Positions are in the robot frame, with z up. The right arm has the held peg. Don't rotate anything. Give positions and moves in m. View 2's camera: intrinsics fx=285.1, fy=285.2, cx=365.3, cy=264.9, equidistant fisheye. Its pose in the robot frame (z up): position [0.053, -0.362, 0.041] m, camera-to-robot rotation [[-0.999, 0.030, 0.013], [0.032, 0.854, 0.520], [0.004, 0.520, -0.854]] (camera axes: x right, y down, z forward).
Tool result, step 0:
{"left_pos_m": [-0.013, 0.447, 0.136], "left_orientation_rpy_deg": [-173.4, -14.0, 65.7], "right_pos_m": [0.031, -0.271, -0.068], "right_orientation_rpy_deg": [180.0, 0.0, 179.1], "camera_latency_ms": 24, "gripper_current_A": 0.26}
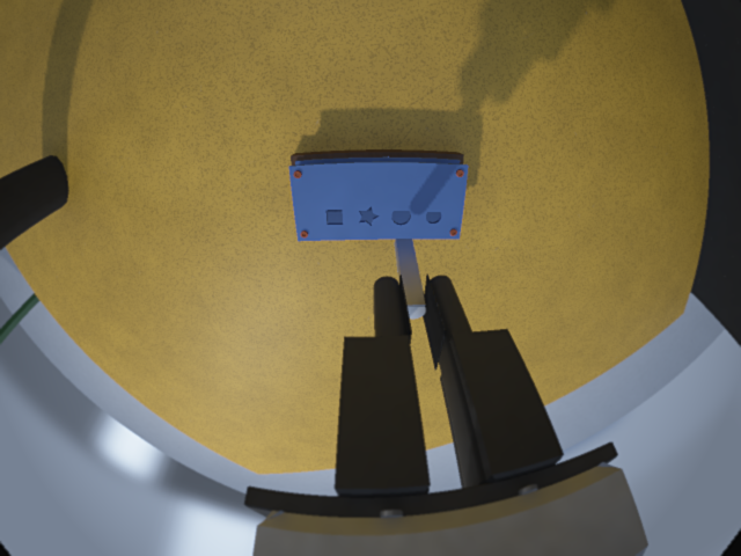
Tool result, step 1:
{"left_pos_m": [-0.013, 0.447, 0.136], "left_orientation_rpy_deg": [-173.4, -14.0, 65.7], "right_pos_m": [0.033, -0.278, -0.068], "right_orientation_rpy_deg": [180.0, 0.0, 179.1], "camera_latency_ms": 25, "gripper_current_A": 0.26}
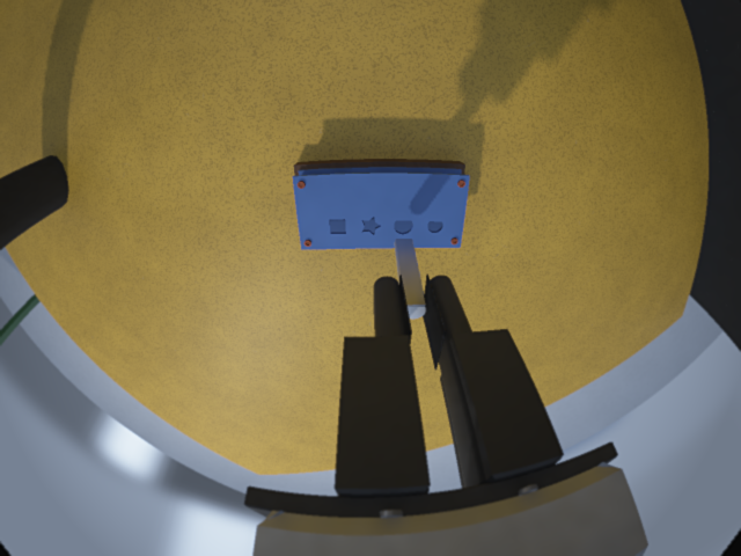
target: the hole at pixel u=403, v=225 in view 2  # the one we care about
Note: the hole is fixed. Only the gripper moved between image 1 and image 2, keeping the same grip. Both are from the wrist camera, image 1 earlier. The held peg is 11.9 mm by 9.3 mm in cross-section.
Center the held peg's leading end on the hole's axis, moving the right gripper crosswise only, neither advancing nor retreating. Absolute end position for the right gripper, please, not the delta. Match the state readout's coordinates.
[0.031, -0.282, -0.068]
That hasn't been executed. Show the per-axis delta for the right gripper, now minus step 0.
[0.002, -0.007, 0.000]
